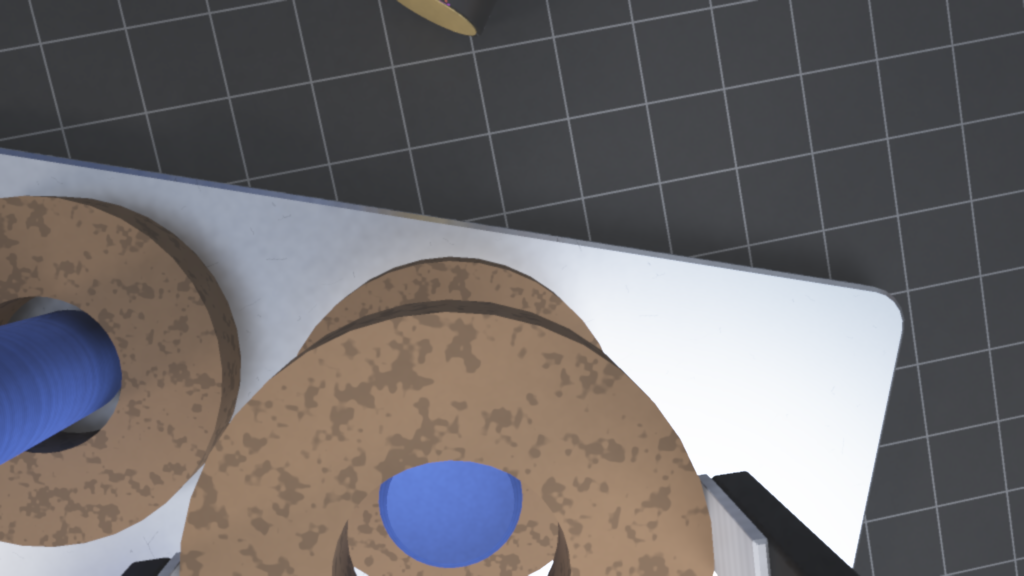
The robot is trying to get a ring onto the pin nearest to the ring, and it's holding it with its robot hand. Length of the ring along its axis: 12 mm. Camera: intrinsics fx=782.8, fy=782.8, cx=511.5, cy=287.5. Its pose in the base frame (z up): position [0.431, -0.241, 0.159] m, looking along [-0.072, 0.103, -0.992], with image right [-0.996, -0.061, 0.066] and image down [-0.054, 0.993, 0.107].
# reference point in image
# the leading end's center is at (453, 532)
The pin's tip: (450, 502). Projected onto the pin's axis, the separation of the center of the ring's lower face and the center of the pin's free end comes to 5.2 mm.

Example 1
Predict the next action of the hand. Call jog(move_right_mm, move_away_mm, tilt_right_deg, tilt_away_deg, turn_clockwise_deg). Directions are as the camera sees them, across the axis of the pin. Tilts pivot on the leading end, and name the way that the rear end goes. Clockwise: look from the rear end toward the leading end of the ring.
jog(-0.5, -2.0, 0, 0, 0)

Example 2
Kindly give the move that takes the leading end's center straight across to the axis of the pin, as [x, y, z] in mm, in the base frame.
[0.5, -2.0, 0.0]

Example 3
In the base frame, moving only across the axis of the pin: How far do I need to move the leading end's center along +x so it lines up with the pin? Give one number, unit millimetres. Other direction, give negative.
0.5

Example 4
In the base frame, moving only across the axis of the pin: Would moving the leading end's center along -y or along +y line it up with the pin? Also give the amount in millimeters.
-y, 2.0 mm

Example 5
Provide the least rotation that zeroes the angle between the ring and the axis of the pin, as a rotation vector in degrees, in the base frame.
[0, 0, 0]

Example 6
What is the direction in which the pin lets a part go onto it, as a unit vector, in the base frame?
[0.00, 0.00, -1.00]
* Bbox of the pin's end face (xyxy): [386, 440, 514, 563]
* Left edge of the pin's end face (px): (386, 502)
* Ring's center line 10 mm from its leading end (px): (452, 567)
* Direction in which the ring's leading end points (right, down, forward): [-0.06, -0.10, 0.99]
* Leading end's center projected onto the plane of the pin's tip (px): (454, 516)
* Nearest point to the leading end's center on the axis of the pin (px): (450, 517)
